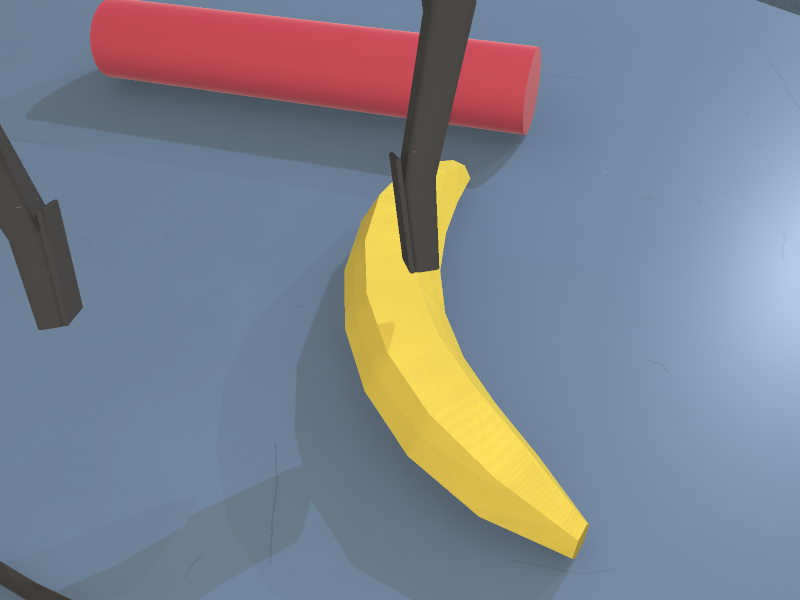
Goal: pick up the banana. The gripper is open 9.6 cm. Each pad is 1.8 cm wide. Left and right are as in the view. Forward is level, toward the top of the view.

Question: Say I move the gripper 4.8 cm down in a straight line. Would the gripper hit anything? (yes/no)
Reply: yes
